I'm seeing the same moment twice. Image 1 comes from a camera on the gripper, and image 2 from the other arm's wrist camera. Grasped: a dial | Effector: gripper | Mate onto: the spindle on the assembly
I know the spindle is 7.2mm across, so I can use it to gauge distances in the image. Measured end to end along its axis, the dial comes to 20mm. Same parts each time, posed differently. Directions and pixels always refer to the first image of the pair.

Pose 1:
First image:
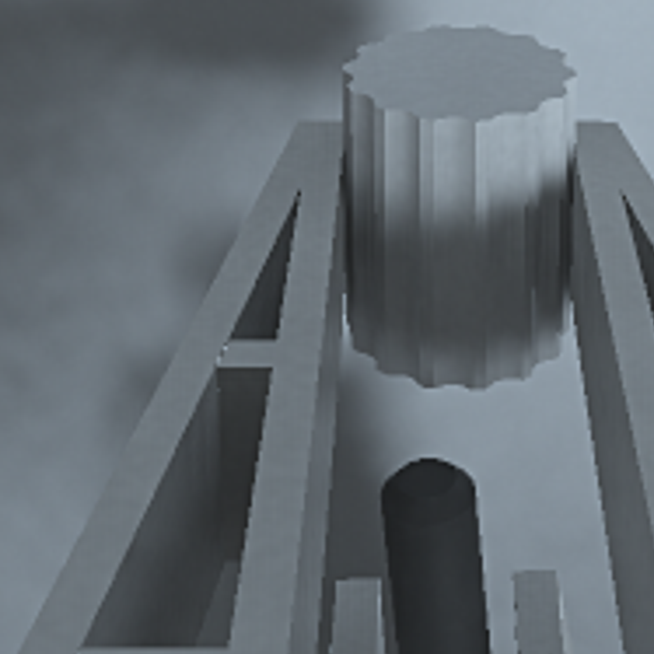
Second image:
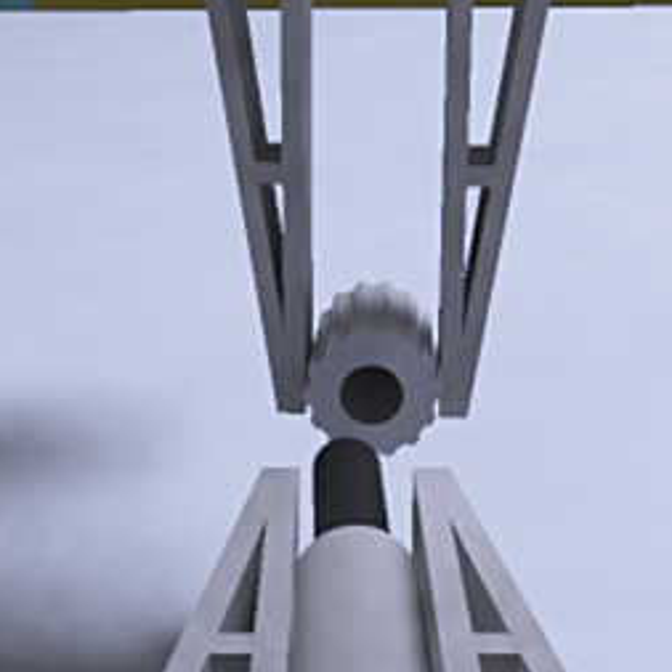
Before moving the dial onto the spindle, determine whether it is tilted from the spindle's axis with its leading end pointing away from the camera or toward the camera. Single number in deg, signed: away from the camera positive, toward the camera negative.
0.1
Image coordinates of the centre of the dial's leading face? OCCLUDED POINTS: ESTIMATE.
[457, 323]

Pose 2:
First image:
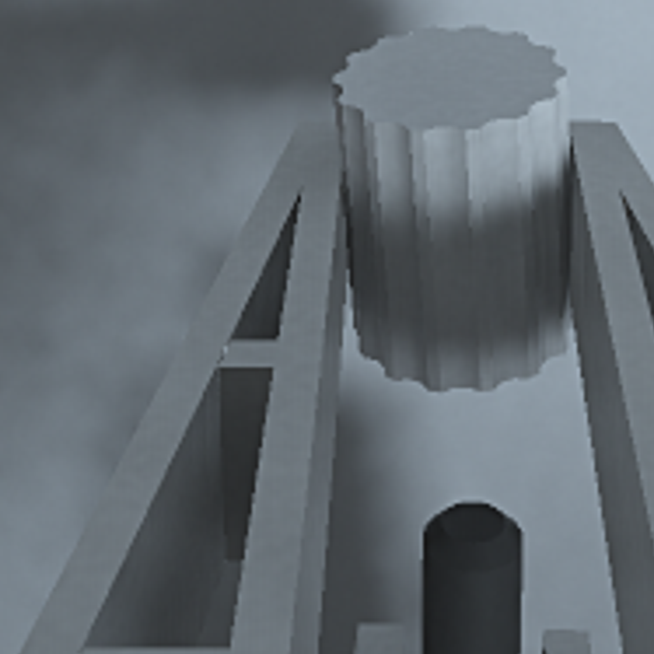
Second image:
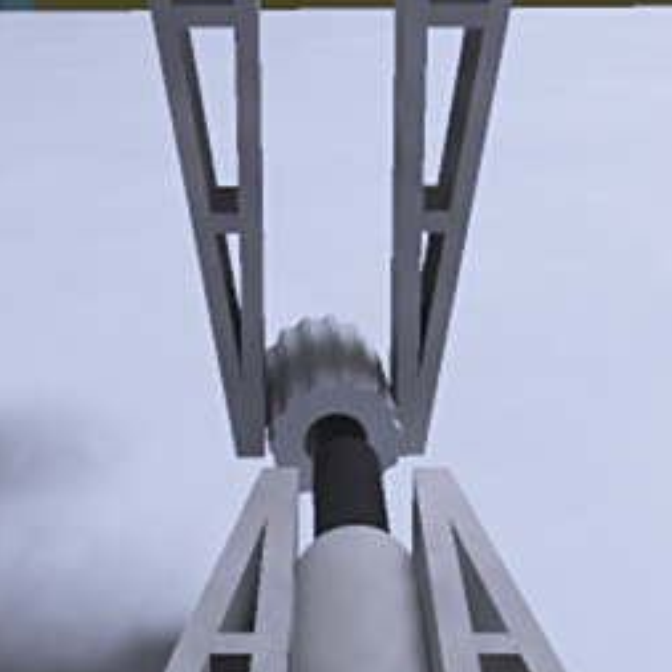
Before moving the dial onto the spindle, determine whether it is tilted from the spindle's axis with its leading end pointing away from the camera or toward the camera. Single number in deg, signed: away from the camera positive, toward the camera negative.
3.9
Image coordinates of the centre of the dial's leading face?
[464, 322]

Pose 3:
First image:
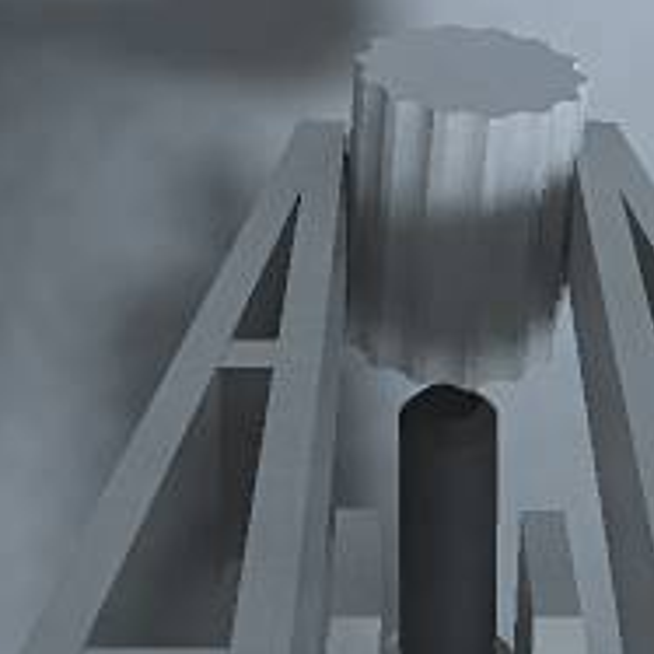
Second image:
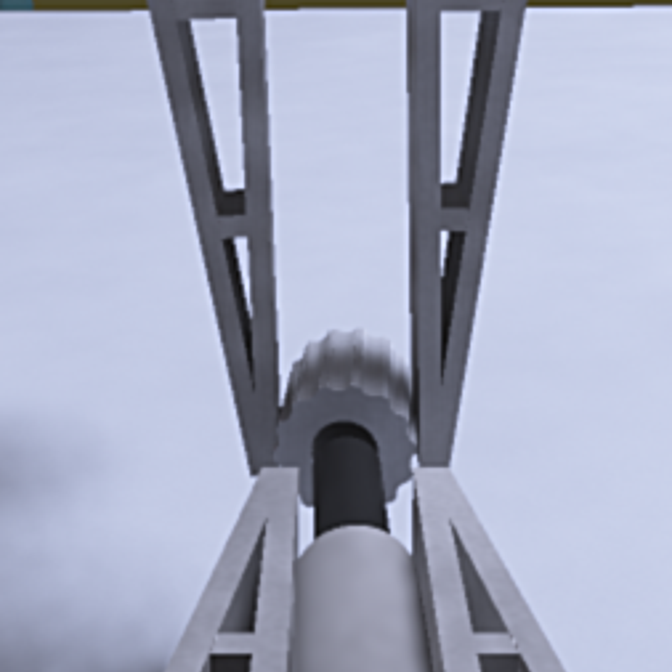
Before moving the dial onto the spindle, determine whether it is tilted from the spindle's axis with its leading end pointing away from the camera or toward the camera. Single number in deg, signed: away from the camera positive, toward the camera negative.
-1.3
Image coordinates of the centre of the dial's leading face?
[448, 323]

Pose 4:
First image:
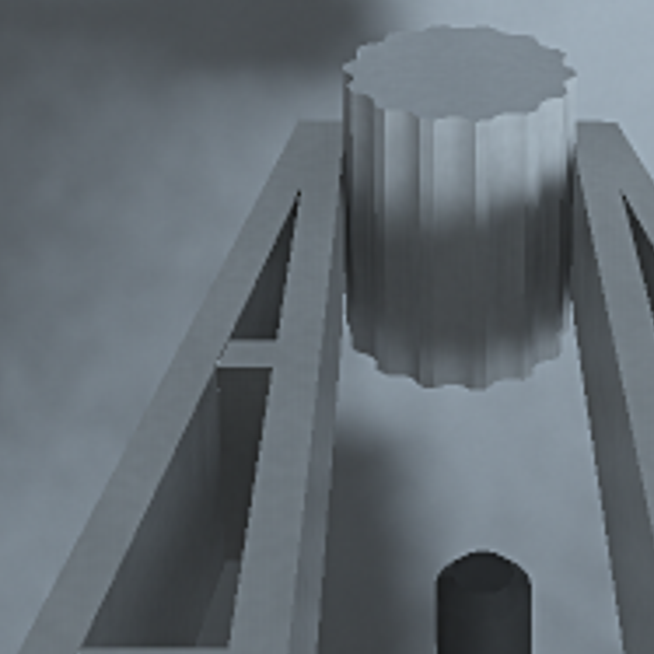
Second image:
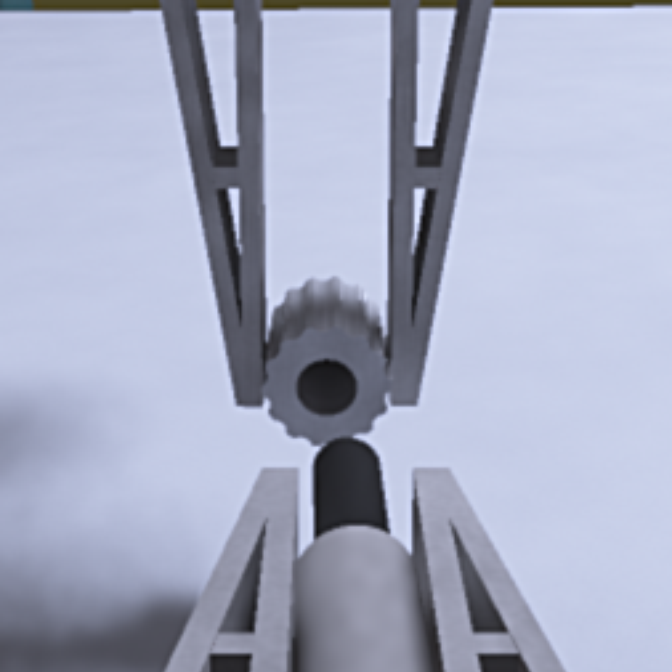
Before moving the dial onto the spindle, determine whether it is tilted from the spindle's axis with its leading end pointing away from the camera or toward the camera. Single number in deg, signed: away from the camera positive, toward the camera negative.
0.7
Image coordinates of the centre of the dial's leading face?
[457, 323]

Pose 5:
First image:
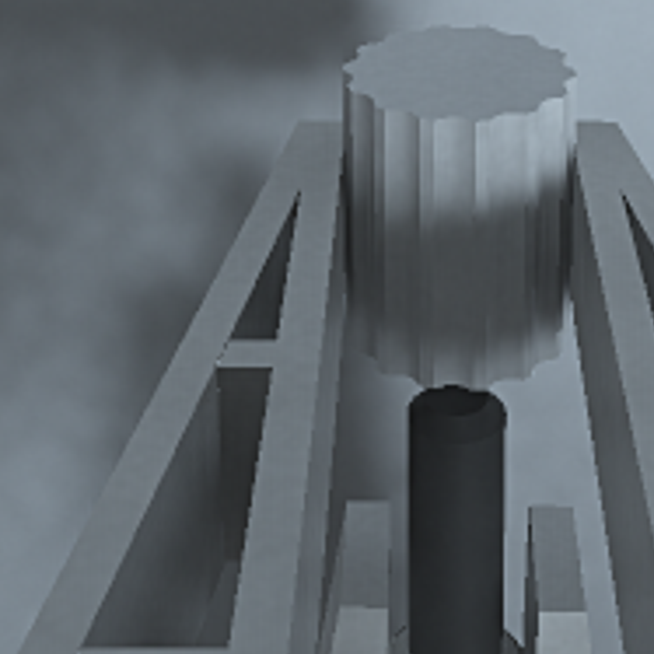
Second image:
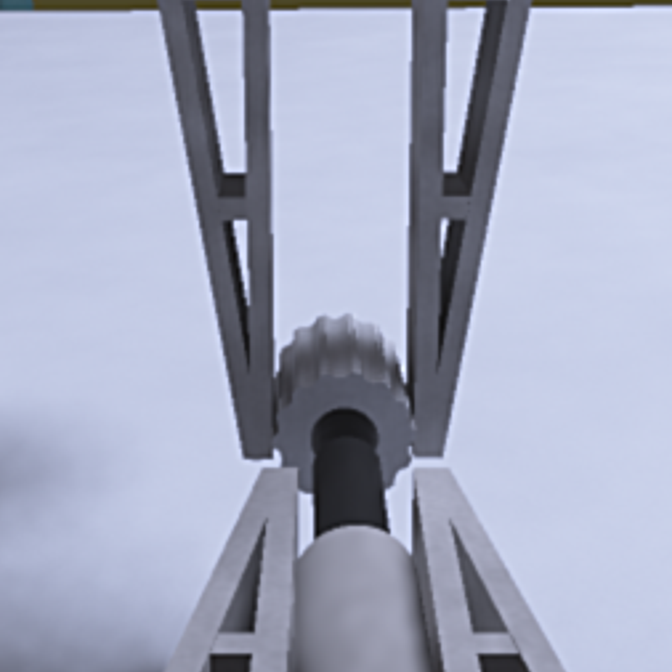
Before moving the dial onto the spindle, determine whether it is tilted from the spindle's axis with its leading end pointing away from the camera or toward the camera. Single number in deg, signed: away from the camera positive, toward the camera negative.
0.0
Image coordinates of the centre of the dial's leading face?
[457, 323]
